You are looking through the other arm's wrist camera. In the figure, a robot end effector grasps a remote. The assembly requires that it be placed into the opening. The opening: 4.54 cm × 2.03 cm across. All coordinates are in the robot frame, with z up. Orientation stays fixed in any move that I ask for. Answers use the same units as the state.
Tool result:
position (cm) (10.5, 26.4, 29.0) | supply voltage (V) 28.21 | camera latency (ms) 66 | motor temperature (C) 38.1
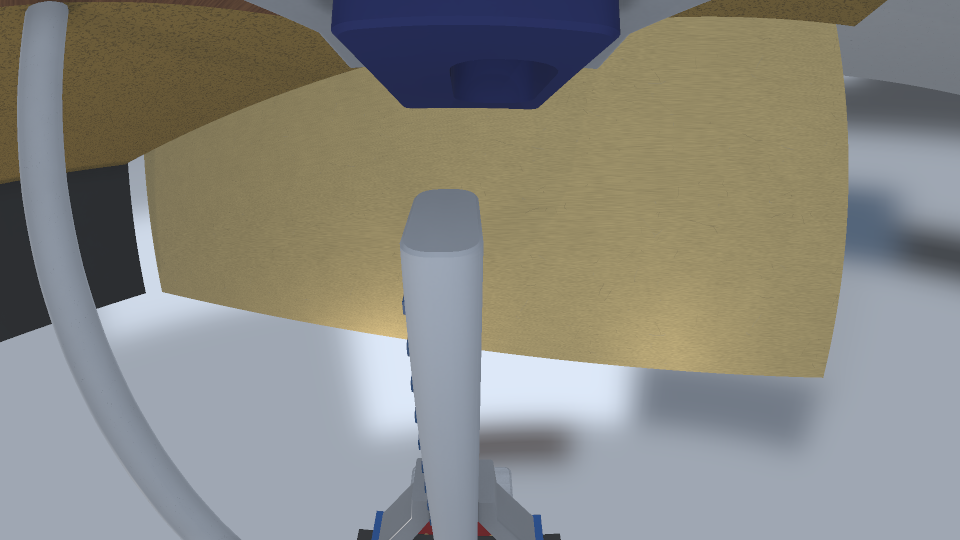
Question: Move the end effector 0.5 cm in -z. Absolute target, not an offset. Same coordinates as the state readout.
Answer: (10.5, 26.4, 28.5)
